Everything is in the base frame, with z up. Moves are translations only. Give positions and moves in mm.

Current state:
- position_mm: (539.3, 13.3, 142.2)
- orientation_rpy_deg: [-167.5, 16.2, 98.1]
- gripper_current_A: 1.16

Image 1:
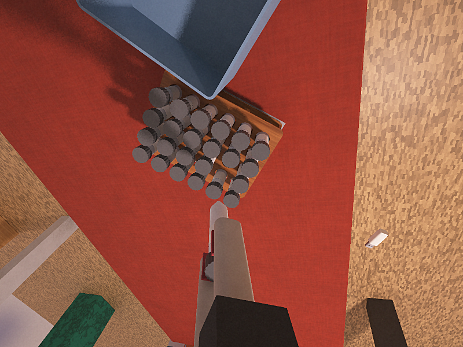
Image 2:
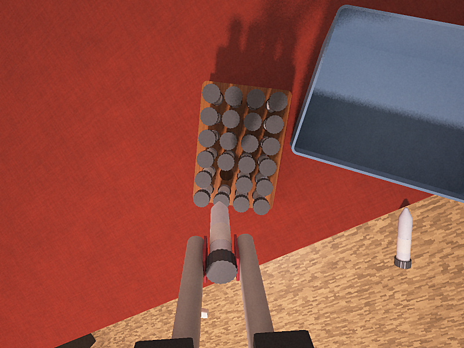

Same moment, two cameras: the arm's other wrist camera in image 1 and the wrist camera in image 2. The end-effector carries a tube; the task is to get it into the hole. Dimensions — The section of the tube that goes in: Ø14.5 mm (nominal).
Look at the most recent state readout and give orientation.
[-167.5, 16.2, 98.1]
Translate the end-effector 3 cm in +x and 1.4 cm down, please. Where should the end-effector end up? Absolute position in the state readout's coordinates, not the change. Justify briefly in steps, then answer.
Now at (539.3, 13.3, 142.2)
Move by (30.0, 0.0, -14.0)
x: 539.3 + 30.0 = 569.3
y: 13.3 + 0.0 = 13.3
z: 142.2 - 14.0 = 128.2
=> (569.3, 13.3, 128.2)
